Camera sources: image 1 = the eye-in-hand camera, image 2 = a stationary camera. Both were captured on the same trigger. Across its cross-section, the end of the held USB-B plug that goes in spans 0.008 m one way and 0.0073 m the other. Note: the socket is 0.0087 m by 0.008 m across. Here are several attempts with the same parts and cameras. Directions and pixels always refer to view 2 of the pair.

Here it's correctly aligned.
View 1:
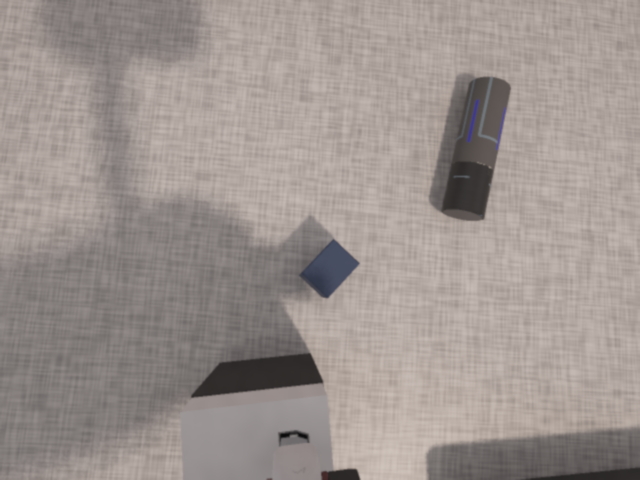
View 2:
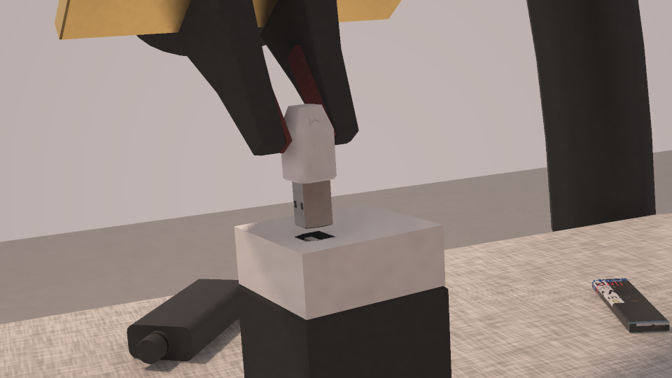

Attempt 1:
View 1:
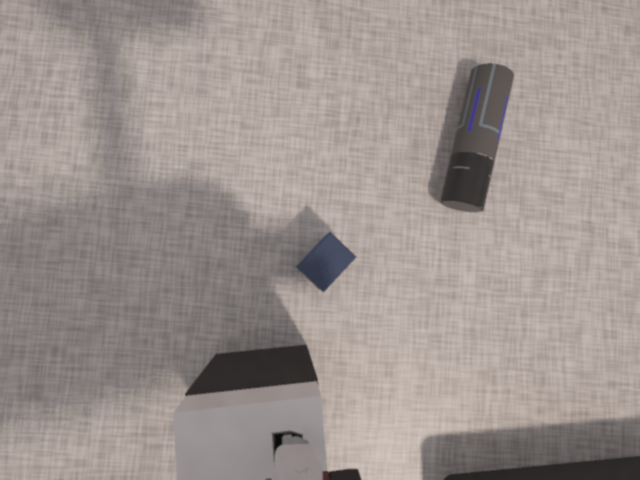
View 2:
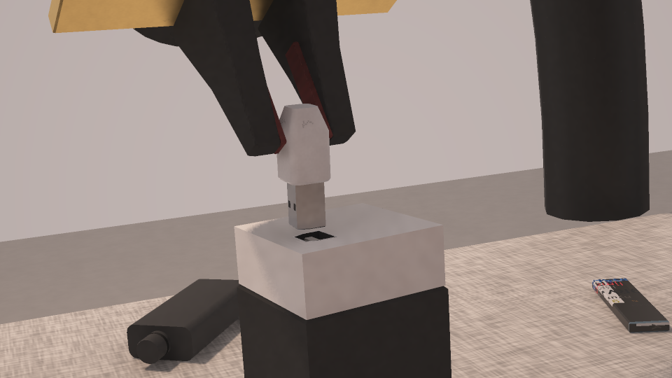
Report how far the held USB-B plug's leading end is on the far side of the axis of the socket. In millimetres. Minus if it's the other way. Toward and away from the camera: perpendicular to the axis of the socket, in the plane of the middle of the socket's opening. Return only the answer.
-0.9
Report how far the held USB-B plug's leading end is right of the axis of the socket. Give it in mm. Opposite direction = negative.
-1.6
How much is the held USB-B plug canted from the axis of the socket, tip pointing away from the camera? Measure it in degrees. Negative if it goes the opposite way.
3
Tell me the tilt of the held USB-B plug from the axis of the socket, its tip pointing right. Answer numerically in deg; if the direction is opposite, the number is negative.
-1
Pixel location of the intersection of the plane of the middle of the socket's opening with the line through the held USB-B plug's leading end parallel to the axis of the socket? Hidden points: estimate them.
(307, 237)
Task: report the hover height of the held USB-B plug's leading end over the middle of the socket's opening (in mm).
3.3 mm

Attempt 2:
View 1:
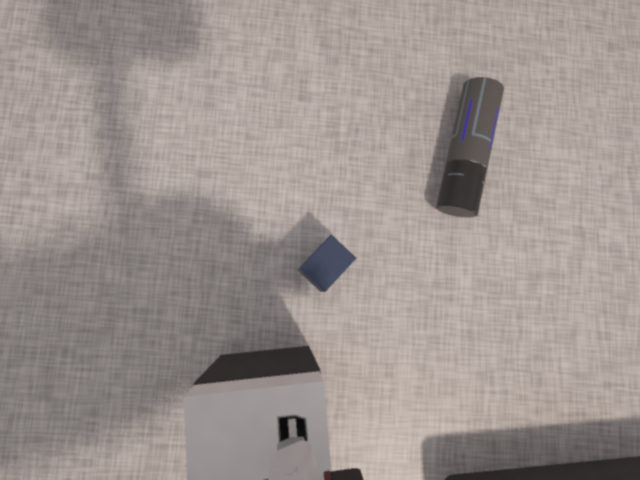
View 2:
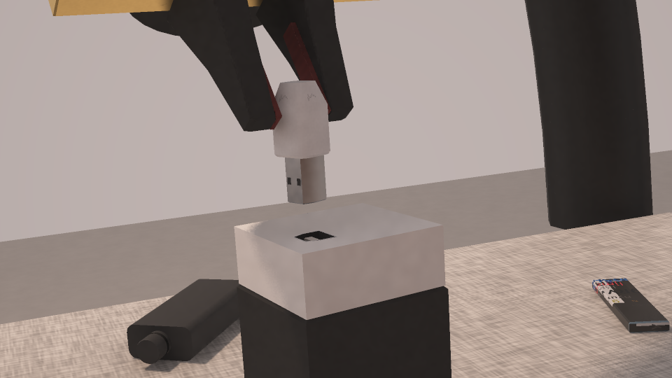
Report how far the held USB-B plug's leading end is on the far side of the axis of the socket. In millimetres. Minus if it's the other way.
2.4
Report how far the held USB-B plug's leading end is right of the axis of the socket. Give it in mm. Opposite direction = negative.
-1.4
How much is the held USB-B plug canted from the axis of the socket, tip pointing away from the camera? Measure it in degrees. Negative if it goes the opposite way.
0
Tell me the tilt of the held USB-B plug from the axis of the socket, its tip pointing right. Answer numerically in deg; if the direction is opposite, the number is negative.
0
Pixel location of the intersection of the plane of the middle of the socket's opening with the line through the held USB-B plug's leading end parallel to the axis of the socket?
(308, 234)
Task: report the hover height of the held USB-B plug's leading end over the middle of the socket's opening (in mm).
9.0 mm
